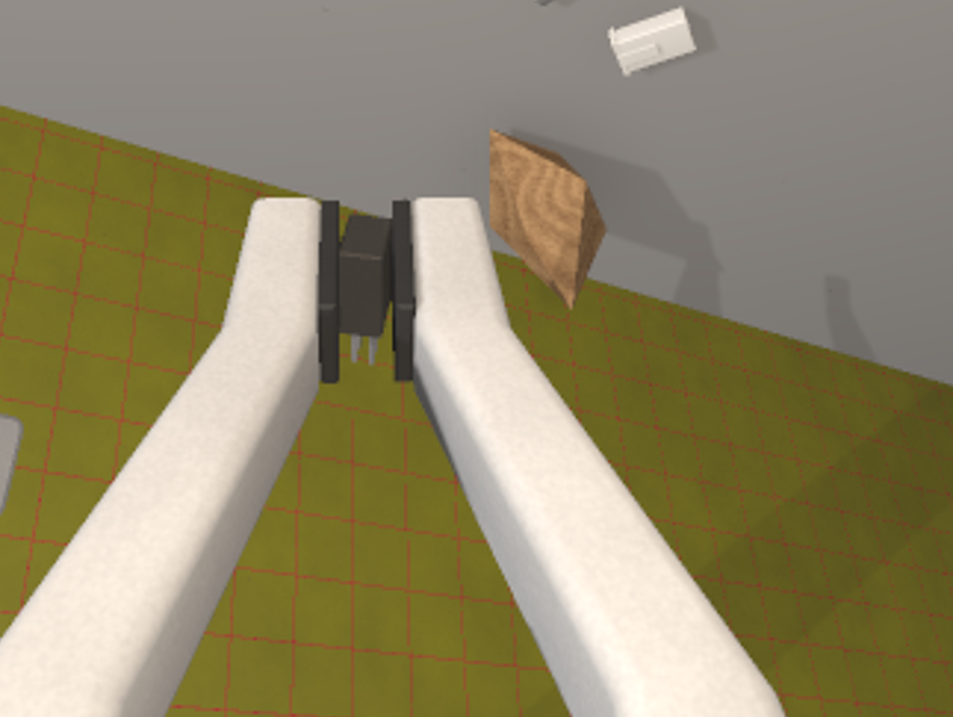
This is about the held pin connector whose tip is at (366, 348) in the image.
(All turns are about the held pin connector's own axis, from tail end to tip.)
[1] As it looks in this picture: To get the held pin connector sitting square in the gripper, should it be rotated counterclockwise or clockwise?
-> Counterclockwise
